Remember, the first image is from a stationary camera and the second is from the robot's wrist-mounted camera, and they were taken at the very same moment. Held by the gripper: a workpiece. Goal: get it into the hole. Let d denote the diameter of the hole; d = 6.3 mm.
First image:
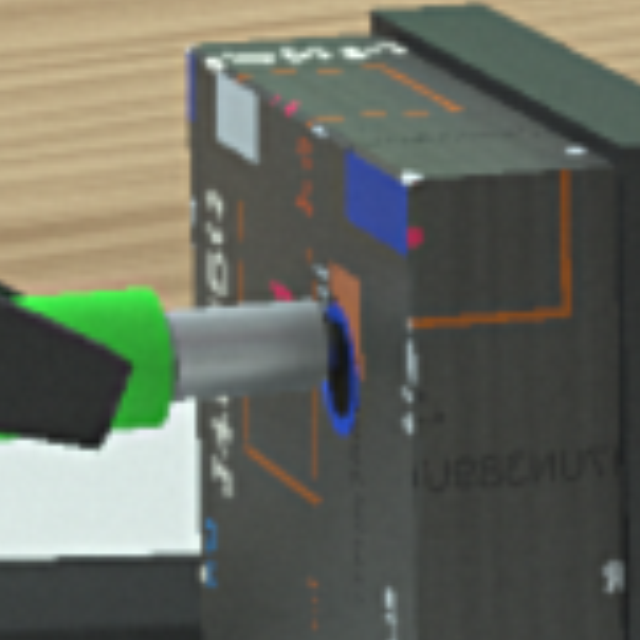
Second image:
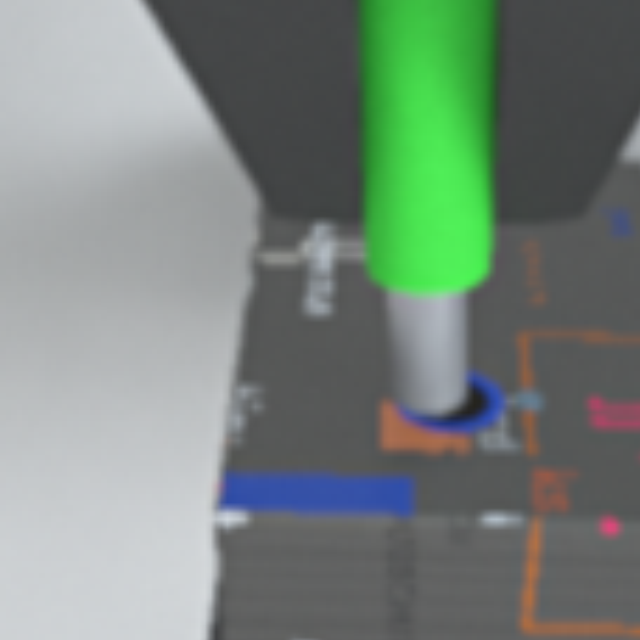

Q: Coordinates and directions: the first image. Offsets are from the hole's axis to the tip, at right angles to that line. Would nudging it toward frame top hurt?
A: Yes

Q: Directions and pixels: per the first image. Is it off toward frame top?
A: Yes

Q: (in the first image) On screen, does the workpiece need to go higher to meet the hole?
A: No

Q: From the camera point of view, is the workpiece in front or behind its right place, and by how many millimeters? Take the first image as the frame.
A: In front, 2.1 mm
